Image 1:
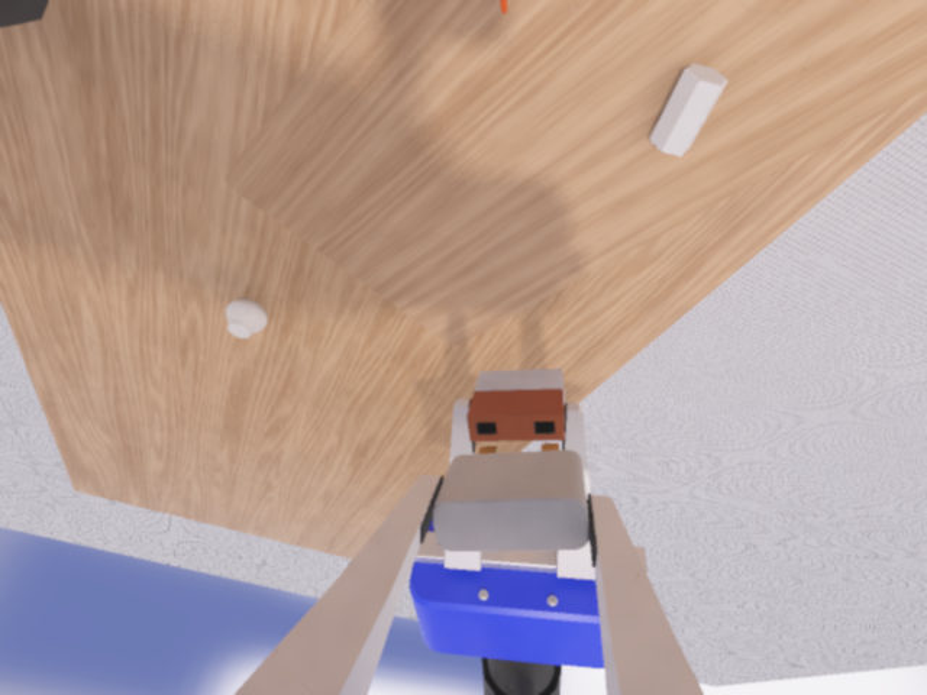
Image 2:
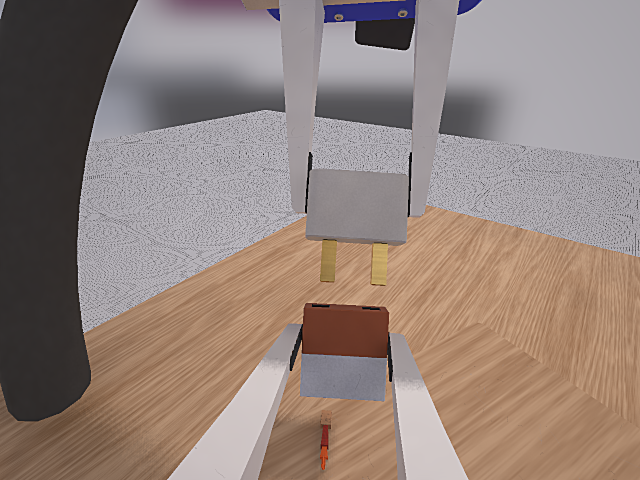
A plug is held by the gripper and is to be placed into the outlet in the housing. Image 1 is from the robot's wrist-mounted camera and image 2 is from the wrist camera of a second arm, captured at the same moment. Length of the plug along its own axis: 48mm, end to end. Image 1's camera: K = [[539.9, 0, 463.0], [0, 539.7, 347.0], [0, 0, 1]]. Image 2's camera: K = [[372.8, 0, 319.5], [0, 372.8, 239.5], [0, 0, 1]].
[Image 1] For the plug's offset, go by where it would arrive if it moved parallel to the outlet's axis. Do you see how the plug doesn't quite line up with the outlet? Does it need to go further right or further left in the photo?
It needs to go further left.

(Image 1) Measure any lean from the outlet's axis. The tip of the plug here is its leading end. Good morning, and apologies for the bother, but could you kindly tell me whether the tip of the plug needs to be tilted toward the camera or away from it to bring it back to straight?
Toward

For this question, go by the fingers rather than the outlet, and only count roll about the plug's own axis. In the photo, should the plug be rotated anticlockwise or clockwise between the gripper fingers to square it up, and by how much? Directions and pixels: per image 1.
It should be rotated 10° clockwise between the fingers.

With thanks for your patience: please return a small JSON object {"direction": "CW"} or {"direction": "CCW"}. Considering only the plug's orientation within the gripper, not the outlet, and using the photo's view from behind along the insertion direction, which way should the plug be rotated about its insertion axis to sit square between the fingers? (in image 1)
{"direction": "CW"}

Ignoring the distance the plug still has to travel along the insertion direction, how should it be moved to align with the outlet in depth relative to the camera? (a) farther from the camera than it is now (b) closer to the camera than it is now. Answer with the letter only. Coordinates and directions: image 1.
b

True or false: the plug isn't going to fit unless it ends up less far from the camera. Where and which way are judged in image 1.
True

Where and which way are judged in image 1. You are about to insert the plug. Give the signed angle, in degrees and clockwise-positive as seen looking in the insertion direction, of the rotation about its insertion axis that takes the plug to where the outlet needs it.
+2°

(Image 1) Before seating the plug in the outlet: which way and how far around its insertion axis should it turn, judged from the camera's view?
clockwise 2°
